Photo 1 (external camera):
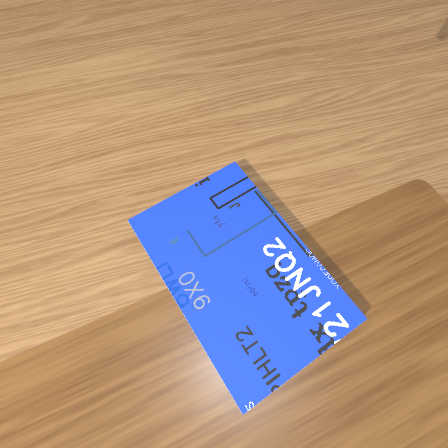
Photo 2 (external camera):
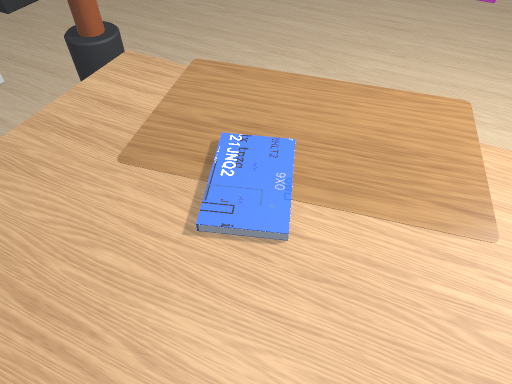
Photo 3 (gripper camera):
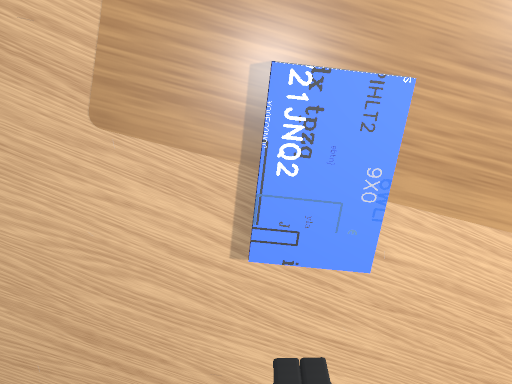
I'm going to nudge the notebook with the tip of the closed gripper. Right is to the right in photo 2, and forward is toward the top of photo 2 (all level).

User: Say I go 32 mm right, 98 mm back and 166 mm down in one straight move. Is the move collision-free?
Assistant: Yes
